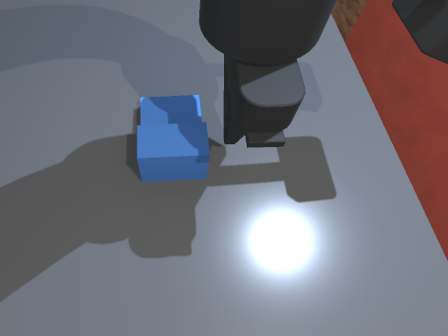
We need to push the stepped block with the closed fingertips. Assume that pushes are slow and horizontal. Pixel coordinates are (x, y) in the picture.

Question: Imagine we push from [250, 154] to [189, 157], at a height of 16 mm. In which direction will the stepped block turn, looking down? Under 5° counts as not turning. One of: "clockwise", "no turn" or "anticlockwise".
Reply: clockwise

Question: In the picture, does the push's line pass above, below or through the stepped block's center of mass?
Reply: Below it

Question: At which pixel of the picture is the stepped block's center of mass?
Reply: [172, 140]

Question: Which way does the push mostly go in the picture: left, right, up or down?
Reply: left
